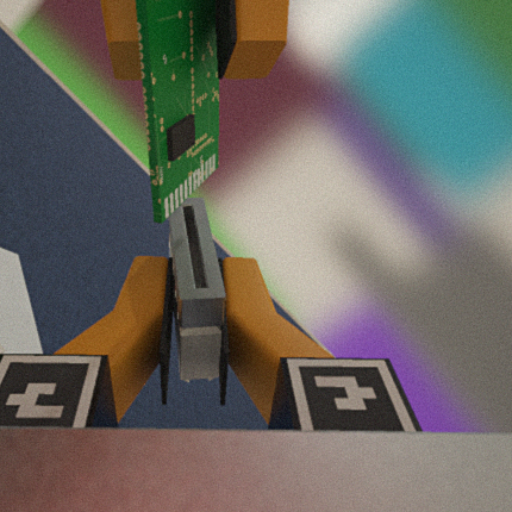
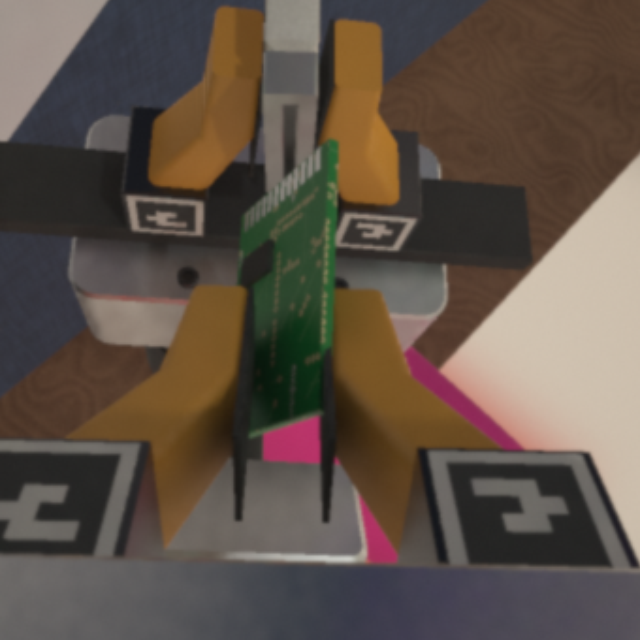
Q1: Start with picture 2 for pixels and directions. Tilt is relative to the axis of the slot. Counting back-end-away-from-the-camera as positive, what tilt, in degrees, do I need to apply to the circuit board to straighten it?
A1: 5 degrees
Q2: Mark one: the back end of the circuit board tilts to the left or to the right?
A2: left
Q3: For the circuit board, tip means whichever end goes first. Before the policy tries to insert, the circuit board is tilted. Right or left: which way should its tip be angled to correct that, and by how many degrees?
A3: Left, 2 degrees
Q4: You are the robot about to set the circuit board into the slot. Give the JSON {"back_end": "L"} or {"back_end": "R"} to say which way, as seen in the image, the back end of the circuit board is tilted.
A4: {"back_end": "L"}
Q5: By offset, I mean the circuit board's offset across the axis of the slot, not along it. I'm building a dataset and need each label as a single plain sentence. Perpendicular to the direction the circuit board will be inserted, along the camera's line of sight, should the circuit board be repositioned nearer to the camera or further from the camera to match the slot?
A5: It should be repositioned further from the camera.
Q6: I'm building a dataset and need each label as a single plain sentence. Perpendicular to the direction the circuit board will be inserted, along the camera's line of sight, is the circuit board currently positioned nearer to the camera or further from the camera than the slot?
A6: It is positioned nearer to the camera.
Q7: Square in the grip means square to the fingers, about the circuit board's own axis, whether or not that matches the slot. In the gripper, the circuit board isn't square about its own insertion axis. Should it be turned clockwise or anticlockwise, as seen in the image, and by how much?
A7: anticlockwise, 29°
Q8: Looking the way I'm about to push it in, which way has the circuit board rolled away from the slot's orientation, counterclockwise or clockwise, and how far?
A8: Clockwise, 29°.
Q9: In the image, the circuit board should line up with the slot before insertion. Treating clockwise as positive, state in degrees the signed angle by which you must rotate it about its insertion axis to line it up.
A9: -29°
